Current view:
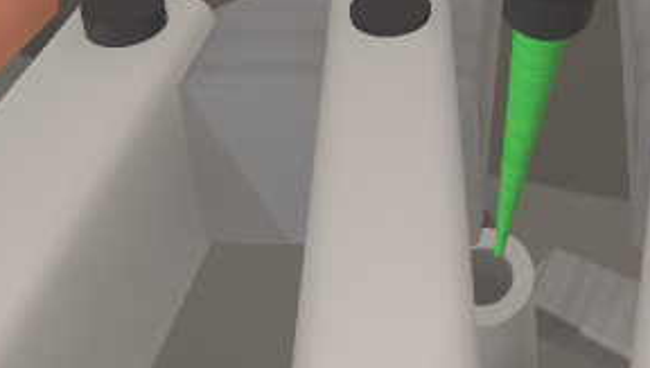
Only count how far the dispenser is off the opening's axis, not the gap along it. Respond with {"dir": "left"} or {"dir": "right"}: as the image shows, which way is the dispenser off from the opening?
{"dir": "right"}

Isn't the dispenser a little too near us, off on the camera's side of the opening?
No

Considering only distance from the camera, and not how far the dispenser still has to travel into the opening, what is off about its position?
It is too far from the camera

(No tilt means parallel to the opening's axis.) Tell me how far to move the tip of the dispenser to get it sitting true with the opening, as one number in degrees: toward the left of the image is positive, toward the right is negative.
-7°
